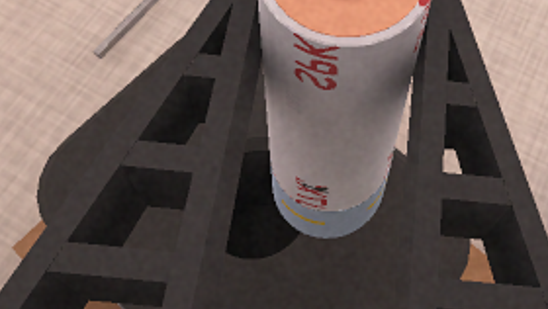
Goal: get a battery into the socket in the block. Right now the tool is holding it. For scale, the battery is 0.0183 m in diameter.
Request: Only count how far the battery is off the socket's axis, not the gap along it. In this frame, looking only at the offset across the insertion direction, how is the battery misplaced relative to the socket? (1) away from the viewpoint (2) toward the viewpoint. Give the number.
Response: 2
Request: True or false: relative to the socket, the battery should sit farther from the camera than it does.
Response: True
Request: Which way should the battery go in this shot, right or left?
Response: It should go left.
